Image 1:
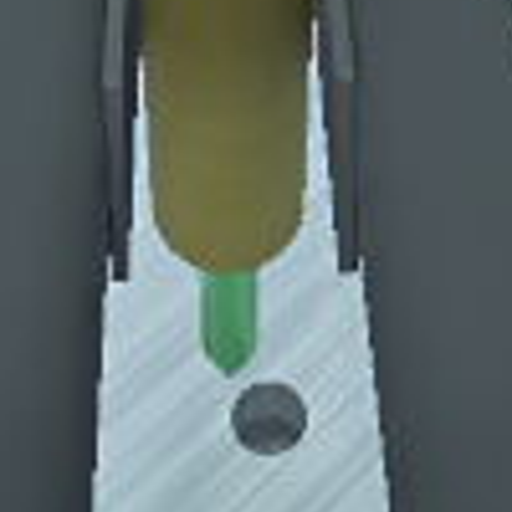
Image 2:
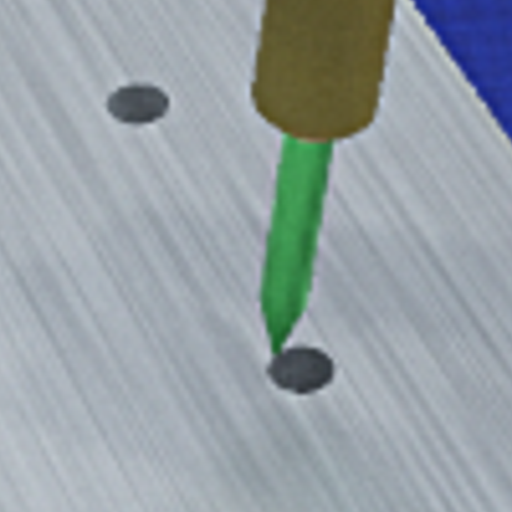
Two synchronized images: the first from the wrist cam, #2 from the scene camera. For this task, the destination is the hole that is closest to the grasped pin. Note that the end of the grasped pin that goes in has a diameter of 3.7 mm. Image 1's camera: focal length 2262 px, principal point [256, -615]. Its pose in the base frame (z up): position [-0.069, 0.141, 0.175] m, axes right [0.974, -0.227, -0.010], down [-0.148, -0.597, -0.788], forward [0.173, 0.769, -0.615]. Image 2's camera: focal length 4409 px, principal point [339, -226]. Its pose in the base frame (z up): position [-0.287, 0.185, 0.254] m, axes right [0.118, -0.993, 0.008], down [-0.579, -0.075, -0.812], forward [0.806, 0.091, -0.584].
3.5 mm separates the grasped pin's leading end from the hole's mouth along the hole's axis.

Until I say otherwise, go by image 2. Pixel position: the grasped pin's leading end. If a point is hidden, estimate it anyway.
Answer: [275, 352]
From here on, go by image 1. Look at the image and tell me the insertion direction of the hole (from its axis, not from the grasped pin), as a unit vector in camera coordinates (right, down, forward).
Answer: [0.01, 0.79, 0.62]
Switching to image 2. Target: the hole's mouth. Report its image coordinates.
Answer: [301, 369]
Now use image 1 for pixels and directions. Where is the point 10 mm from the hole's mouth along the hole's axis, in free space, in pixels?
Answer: [268, 336]
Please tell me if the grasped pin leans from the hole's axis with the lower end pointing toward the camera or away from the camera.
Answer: away
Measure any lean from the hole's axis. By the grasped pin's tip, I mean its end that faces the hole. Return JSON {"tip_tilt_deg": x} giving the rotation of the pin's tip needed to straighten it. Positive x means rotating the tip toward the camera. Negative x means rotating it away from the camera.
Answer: {"tip_tilt_deg": 7}
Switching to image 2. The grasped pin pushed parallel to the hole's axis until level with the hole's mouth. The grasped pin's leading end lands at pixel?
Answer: [275, 388]
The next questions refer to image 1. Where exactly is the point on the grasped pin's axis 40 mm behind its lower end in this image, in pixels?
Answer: [226, 62]
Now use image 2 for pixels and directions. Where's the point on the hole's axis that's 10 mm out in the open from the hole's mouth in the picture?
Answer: [301, 267]
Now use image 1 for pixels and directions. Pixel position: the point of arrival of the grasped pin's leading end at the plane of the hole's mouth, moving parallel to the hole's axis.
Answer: [231, 401]
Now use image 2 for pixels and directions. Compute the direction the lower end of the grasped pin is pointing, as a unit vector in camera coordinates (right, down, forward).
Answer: [-0.12, 0.79, 0.60]
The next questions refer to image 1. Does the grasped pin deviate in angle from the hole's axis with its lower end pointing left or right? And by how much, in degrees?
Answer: left, 1°
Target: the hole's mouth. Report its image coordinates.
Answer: [269, 417]
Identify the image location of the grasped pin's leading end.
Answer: [230, 373]
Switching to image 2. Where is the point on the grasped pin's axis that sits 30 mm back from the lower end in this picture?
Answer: [324, 38]
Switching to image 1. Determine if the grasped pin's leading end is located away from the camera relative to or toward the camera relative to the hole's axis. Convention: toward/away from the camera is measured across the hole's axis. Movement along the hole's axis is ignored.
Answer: away
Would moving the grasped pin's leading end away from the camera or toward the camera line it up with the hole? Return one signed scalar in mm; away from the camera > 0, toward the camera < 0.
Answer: -1.2
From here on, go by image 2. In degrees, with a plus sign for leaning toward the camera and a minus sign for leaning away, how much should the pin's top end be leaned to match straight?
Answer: -2°
